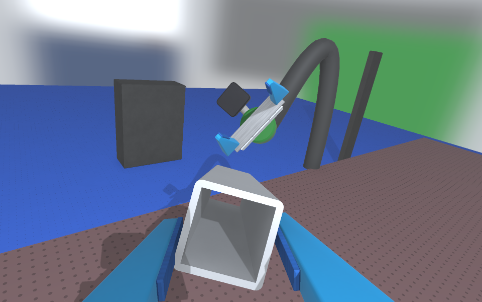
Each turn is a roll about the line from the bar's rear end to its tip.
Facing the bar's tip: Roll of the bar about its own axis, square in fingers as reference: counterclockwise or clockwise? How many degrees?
Counterclockwise, 17.6 degrees
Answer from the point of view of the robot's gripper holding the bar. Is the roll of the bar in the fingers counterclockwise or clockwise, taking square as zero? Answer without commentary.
Clockwise
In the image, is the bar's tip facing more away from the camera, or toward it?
Away
